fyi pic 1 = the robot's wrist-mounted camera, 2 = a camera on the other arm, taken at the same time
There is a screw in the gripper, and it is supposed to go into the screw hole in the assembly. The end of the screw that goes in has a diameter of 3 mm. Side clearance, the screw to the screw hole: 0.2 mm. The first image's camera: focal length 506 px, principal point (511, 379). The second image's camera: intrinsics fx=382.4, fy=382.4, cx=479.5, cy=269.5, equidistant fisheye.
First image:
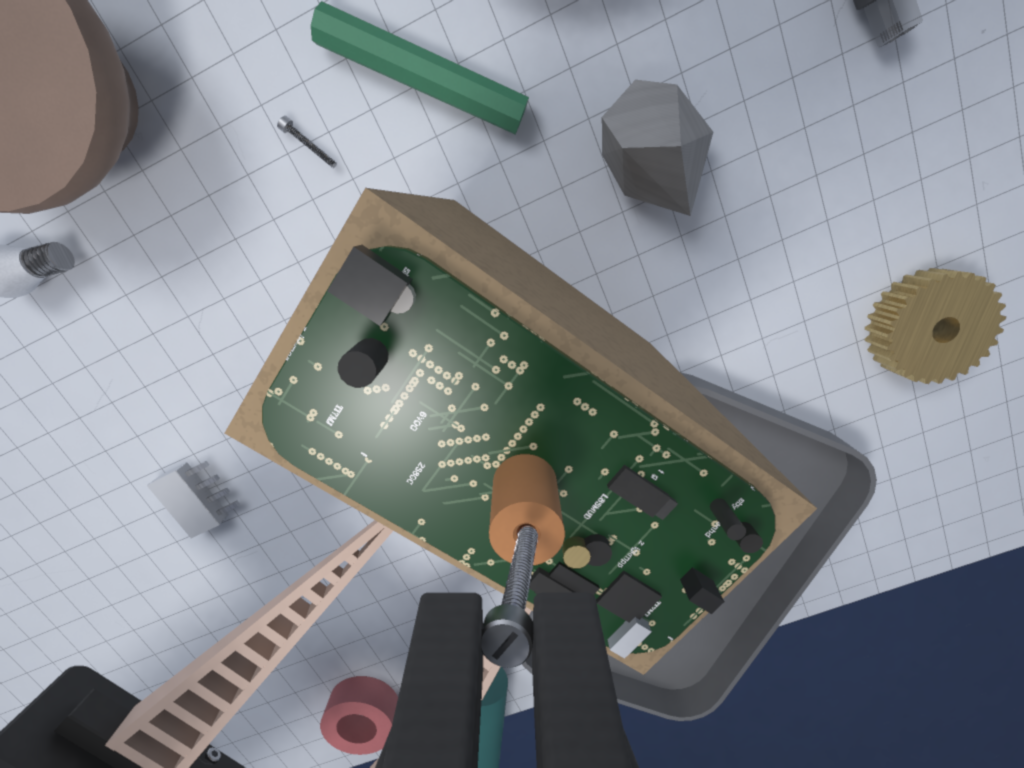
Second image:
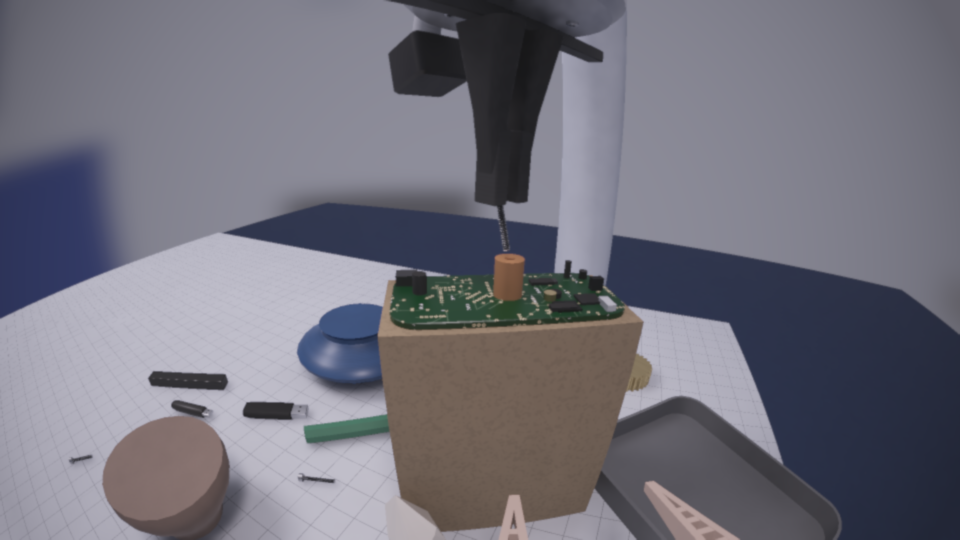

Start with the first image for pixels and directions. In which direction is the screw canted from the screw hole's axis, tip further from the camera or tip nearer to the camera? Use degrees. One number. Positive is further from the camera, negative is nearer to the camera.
8
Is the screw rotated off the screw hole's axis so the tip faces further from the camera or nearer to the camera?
Further
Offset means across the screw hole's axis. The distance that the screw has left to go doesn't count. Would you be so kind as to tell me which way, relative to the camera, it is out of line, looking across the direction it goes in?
Toward the camera
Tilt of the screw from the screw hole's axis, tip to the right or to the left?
Right
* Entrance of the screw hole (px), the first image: (526, 534)
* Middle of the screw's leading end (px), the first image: (528, 534)
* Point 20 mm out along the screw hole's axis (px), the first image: (530, 634)
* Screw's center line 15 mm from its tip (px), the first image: (516, 593)
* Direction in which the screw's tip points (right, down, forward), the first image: [0.13, -0.18, 0.97]
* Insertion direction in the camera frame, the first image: [0.00, -0.32, 0.95]
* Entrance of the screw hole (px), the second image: (509, 258)
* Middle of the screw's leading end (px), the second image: (506, 249)
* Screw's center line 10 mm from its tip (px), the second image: (503, 226)
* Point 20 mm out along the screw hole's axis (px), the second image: (512, 209)
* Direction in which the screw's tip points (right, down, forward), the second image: [0.16, 0.93, 0.33]
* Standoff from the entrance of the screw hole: 3.1 mm
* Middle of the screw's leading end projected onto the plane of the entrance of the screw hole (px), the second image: (506, 256)
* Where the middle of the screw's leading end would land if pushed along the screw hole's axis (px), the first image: (528, 522)
